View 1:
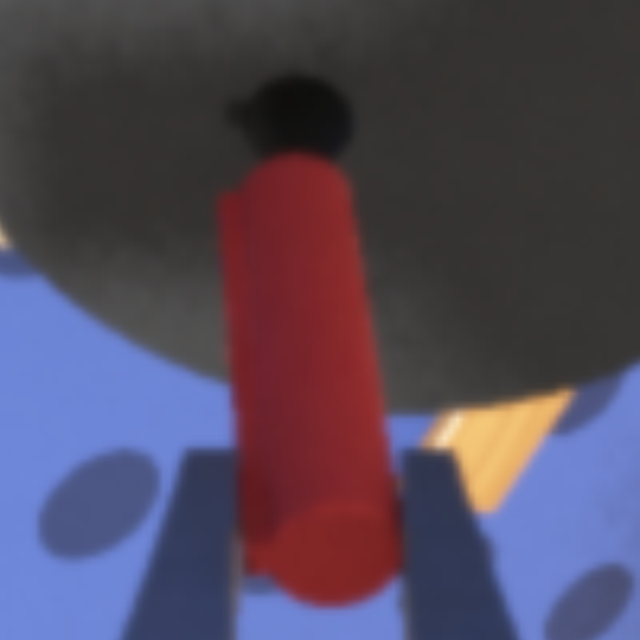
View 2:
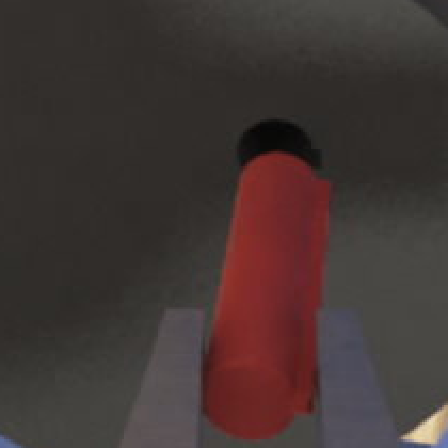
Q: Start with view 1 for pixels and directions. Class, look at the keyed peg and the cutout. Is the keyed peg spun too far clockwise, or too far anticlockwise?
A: anticlockwise
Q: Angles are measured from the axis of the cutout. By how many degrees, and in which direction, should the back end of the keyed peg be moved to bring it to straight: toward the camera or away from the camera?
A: 4°, toward the camera
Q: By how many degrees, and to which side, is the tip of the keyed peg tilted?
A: 5° to the left
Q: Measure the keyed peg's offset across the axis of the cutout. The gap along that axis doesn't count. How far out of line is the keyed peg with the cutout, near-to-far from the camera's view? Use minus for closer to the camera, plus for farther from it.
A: +2 mm
